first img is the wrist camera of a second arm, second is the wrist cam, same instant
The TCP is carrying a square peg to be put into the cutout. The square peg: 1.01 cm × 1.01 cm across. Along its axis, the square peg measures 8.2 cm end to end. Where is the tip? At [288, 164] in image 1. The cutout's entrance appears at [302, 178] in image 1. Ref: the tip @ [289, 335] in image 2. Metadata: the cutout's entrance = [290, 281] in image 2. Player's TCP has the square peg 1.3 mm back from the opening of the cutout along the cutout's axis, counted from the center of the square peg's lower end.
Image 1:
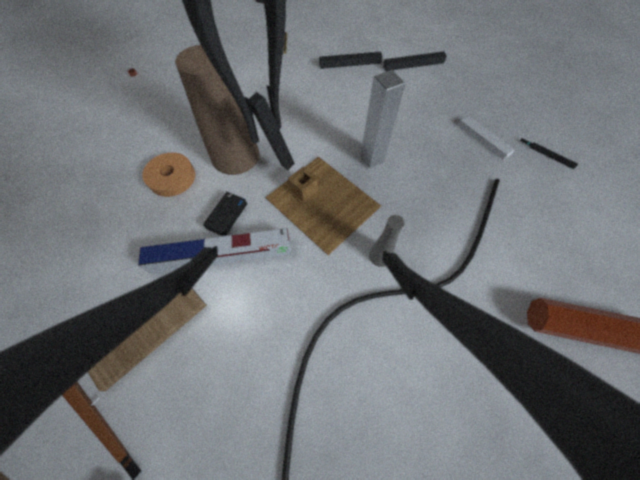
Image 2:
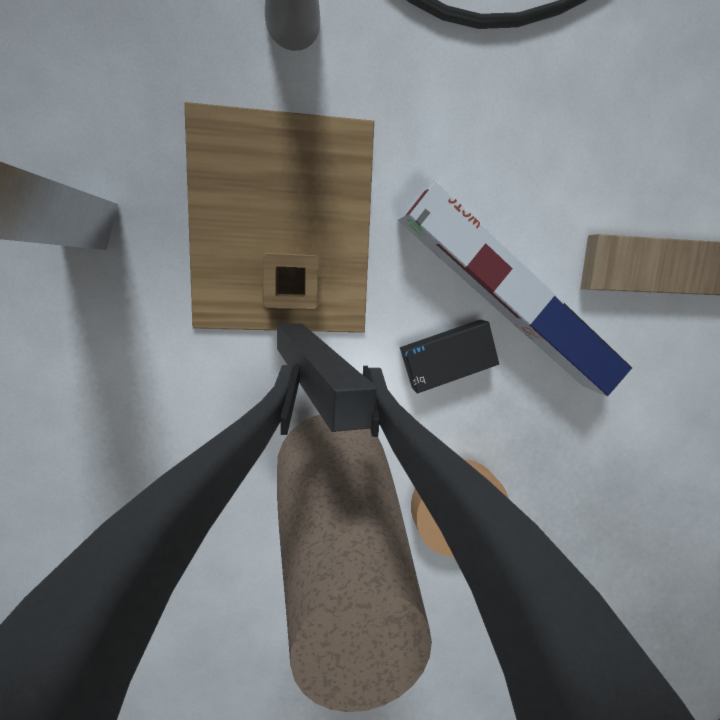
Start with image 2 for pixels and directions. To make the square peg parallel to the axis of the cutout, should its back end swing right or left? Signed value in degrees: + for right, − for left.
-11

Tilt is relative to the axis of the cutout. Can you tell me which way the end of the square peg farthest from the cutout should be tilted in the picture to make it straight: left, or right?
Left

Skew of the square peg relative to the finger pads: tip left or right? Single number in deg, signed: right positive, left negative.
-16

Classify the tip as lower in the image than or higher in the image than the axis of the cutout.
Lower

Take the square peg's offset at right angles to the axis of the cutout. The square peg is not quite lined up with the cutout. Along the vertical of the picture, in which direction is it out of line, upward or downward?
Downward

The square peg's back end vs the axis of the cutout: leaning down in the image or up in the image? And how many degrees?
3 degrees down

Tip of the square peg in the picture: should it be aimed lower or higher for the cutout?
lower
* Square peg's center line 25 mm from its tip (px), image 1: [280, 148]
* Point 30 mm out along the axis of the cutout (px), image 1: [300, 156]
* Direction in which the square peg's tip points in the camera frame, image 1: [0.18, 0.32, 0.93]
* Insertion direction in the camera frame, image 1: [0.00, 0.43, 0.90]
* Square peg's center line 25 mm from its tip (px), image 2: [302, 350]
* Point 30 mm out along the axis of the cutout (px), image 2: [288, 284]
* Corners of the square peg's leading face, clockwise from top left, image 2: [278, 324], [301, 324], [300, 346], [277, 347]
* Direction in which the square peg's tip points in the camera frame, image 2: [-0.33, -0.25, 0.91]
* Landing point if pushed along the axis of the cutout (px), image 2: [289, 335]
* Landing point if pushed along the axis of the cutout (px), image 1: [288, 165]

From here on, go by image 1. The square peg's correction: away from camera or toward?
Toward the camera.

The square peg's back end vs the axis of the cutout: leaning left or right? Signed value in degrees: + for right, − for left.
-11

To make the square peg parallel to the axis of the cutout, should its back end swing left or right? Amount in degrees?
11 degrees right

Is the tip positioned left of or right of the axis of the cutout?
Left

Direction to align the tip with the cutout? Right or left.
Right
